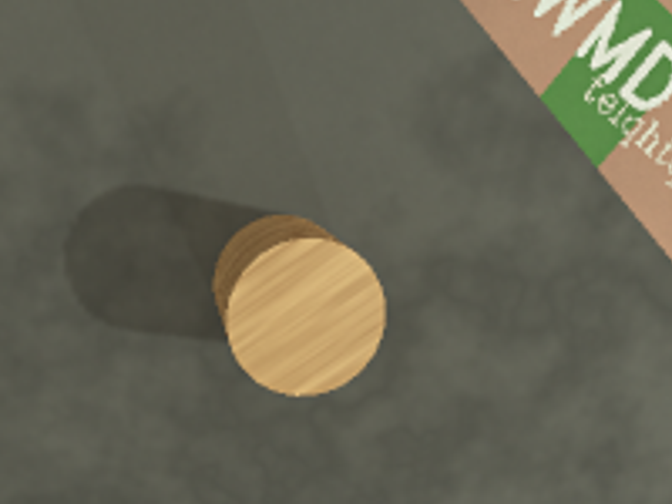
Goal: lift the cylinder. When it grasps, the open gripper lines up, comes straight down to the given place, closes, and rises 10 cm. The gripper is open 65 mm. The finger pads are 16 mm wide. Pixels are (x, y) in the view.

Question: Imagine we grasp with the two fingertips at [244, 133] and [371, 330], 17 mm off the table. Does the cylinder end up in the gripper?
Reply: Yes.
